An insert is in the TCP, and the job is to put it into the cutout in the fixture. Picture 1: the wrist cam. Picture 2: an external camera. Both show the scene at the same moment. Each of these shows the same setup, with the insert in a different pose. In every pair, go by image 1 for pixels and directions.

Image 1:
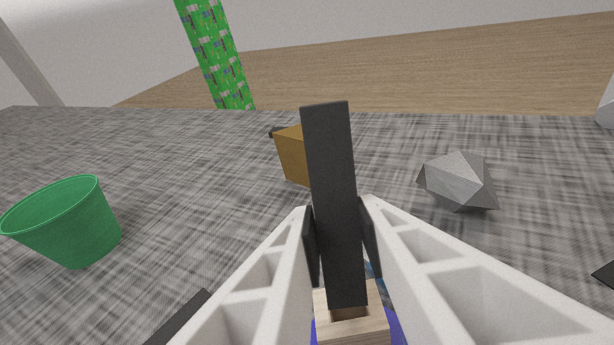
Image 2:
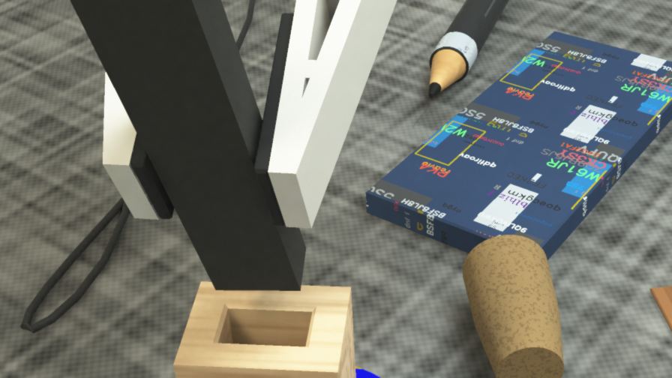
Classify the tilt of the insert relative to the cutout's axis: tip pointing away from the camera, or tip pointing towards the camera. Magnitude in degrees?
Towards, 20°
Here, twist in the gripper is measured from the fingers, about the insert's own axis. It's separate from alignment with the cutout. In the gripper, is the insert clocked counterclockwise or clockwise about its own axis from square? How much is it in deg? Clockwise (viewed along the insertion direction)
Counterclockwise, 2°
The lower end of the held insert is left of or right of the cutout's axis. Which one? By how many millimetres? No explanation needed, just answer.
Right, 0.2 mm
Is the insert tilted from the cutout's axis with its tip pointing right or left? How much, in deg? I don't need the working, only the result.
Left, 5°
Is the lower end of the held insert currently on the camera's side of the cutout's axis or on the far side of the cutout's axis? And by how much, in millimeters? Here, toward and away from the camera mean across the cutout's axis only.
Camera's side, 3.0 mm
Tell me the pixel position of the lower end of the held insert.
(346,300)
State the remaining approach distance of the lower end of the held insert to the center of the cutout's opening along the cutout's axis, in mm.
10.9 mm

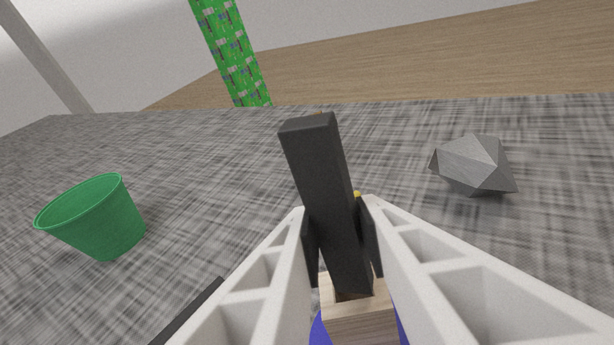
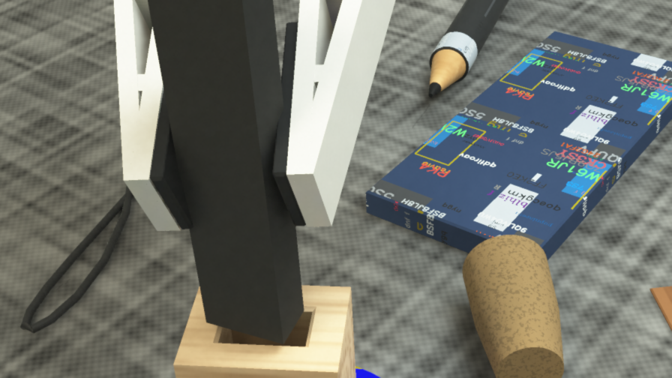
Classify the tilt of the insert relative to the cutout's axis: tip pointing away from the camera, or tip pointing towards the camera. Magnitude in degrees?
Towards, 3°
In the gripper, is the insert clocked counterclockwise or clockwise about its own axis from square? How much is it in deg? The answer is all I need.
Clockwise, 17°
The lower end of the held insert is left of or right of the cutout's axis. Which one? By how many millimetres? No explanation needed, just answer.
Right, 1.7 mm
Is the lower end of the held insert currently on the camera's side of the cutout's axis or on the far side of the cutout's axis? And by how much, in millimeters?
Far side, 0.3 mm
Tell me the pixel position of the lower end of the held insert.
(355,284)
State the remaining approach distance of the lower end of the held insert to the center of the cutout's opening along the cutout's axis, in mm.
2.0 mm

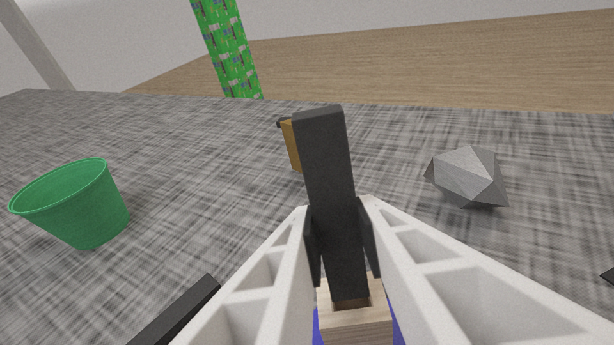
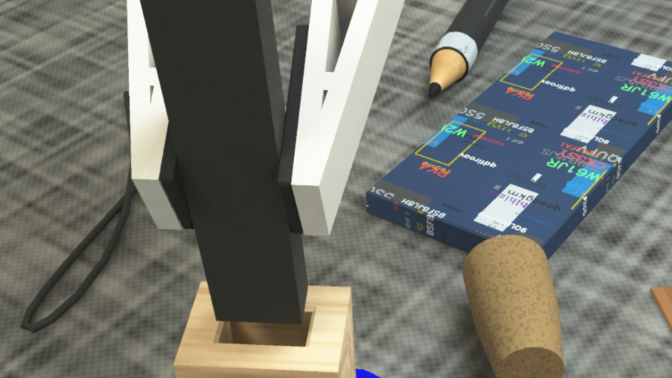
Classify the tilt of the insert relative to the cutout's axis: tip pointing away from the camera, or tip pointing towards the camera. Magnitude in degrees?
Towards, 11°
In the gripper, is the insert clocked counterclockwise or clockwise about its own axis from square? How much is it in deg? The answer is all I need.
0°
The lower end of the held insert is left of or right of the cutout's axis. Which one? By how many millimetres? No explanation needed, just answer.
0.0 mm
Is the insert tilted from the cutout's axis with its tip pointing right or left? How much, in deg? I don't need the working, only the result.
0°
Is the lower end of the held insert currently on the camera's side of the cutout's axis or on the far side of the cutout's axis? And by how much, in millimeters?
Far side, 0.1 mm
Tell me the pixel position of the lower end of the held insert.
(349,291)
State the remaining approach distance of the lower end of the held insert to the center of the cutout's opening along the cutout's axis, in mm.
5.2 mm

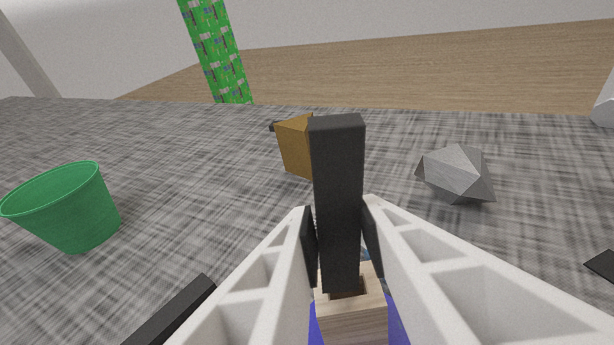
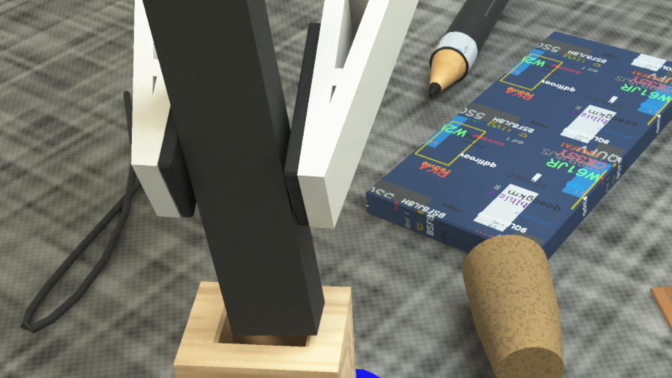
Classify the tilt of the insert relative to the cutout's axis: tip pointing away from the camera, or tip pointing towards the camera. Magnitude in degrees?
0°
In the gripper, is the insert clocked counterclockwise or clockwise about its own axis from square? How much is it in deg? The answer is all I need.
0°
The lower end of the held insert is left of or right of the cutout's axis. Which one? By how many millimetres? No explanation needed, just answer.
Left, 3.0 mm
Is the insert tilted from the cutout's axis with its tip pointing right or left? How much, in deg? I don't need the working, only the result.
Left, 6°
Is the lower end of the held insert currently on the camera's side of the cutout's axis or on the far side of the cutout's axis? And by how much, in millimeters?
Far side, 0.8 mm
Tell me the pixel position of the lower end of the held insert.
(339,283)
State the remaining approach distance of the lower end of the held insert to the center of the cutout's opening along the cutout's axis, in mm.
2.0 mm
